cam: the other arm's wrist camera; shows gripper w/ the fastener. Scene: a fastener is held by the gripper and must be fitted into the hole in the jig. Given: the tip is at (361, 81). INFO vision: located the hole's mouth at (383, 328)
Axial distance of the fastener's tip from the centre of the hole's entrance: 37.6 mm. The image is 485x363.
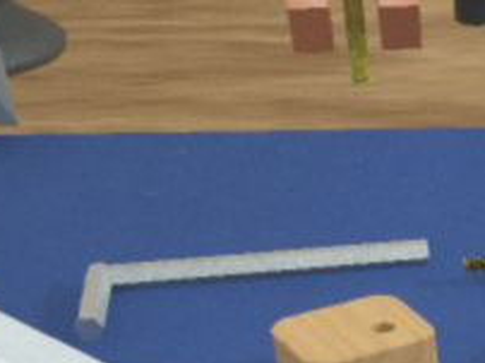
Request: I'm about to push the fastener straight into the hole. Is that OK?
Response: Not yet. Move the fastener 2.4 mm left and 33.8 mm towards the camera. Then guide it straight in.

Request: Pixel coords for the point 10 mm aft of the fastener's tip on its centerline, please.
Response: (355, 29)

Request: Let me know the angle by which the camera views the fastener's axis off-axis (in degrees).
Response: 73°

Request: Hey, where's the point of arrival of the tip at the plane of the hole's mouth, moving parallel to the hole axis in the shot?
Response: (385, 260)

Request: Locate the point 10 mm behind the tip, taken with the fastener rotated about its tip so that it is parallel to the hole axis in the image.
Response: (354, 29)
